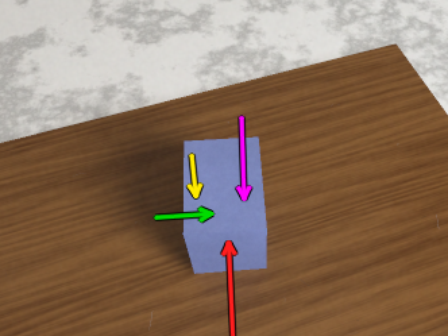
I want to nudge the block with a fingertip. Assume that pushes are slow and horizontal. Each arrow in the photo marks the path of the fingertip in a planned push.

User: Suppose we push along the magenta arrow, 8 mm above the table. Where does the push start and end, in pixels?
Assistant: From (241, 117) to (244, 198)

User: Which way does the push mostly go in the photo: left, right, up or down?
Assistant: down

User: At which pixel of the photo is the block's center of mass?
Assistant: (226, 206)

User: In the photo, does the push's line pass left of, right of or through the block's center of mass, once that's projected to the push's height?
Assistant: Right of it

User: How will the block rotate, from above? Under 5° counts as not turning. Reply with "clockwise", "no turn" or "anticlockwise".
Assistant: clockwise
